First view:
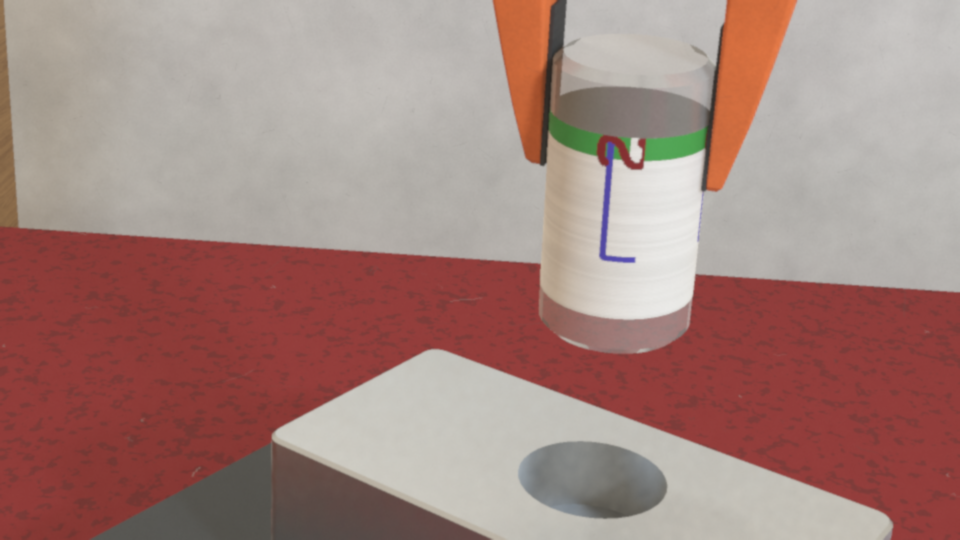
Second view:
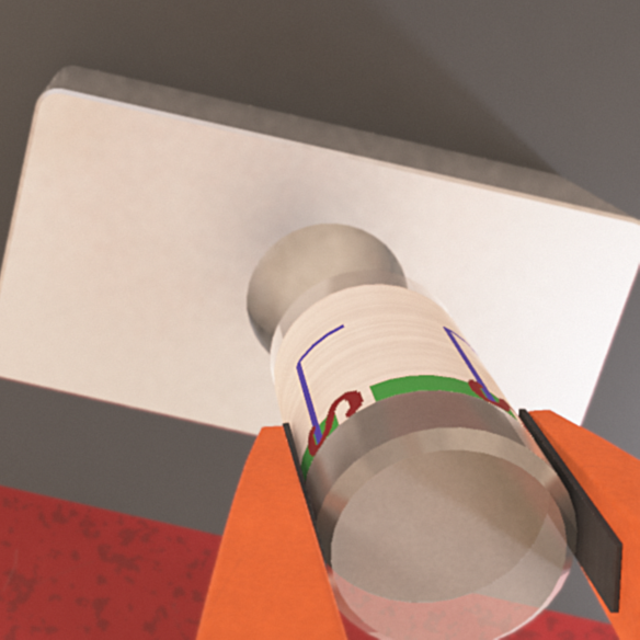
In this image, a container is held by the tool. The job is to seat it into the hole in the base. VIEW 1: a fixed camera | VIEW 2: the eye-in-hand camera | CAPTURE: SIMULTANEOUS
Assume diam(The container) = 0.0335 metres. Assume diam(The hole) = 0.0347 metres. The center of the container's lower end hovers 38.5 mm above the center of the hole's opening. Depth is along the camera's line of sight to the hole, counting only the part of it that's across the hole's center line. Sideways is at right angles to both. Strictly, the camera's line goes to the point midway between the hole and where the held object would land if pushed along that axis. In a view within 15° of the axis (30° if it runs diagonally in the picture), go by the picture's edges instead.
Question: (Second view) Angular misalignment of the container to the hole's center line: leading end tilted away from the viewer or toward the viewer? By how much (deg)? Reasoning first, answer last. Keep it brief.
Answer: If it were straight, the container would be seen about 24° from end-on
It's seen about 26° from end-on
Its back end leans 26 - 24 = 2° away from the viewer, so its leading end points toward the viewer
So: 2° toward
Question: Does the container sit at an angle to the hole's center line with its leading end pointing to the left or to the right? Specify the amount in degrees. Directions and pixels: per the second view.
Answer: 2° right
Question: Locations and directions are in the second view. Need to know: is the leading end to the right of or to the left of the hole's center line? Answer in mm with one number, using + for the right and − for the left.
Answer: 1.5
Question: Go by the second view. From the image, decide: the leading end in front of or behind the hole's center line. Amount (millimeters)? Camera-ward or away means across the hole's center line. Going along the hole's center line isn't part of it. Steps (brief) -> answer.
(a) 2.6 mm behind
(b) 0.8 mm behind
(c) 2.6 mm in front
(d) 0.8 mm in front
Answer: The second view: leading end at (362, 352), hole at (327, 300)
The first view: leading end at (613, 322), hole at (592, 478)
Let g be the gap along the axis, d the offset away from the second view's camera, and s the offset to the right in the second view
s ≈ 1.5 mm
In the second view it looks 11.1 mm out along the axis: 0.35 g + 0.94 d - 0.01 s = 11.1
In the first view it looks 34.7 mm out along the axis: 0.86 g - 0.49 d + 0.11 s = 34.7
Solving: g = 38.7 mm, d = -2.6 mm
So: c
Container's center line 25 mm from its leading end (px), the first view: (621, 218)
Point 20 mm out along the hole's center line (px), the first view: (600, 401)
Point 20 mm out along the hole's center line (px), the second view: (342, 332)
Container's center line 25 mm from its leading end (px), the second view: (389, 417)
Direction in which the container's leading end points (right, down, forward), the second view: [0.06, -0.30, 0.95]
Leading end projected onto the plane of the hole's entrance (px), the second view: (328, 288)
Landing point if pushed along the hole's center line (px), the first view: (597, 472)
